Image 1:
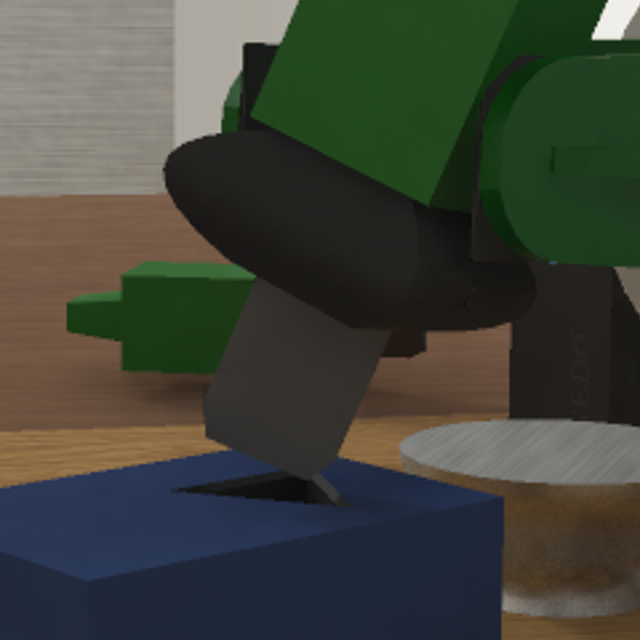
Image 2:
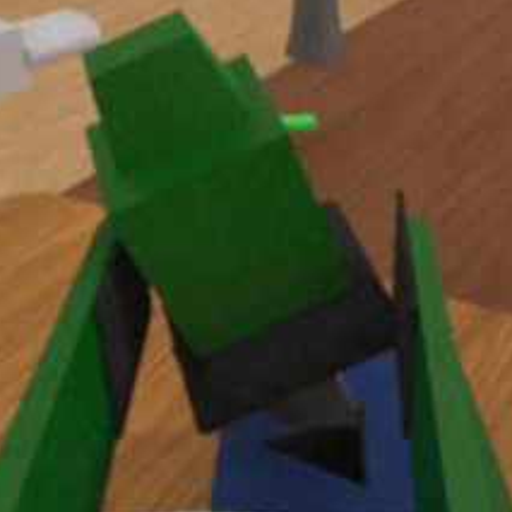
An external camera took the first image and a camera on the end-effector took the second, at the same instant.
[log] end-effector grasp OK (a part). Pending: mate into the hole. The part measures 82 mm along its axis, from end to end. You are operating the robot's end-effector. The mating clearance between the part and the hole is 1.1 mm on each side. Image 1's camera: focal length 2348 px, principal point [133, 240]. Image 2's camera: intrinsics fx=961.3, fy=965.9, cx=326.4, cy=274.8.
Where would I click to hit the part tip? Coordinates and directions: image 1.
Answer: [258, 451]

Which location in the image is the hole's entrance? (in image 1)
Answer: [276, 487]

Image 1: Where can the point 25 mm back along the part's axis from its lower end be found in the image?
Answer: [339, 263]

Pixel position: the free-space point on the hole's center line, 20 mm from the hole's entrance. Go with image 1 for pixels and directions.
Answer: [277, 325]

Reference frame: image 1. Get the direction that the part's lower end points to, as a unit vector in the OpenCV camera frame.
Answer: [-0.38, 0.91, 0.19]

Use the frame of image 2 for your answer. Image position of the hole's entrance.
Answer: [329, 442]

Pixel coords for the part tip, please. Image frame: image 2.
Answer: [326, 409]

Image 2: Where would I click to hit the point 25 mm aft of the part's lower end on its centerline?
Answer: [282, 325]

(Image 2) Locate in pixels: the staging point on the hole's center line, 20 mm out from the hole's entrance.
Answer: [329, 354]

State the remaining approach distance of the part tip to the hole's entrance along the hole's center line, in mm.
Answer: 5 mm

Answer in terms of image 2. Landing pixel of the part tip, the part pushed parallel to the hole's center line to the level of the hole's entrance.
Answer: [326, 430]

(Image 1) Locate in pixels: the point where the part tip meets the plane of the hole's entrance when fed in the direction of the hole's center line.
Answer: [257, 491]

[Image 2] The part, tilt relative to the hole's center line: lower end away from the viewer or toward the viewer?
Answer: away

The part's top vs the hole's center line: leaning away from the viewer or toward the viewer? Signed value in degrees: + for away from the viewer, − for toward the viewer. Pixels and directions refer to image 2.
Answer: -15

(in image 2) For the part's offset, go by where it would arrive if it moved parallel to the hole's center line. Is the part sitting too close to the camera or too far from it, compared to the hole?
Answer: Too far

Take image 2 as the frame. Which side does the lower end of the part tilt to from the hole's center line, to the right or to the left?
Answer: right

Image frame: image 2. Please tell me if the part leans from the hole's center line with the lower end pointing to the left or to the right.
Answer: right

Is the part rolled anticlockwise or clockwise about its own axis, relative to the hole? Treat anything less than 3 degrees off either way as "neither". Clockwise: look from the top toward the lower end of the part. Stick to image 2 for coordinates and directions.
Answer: anticlockwise

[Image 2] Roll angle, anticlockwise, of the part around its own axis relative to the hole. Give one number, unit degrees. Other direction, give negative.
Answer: 16

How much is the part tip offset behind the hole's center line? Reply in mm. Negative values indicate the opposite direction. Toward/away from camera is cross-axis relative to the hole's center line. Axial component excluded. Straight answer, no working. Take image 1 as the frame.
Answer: -3

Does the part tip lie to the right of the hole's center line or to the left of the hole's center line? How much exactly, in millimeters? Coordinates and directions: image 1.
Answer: 2 mm left

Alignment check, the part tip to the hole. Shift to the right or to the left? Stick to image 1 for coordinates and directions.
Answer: right
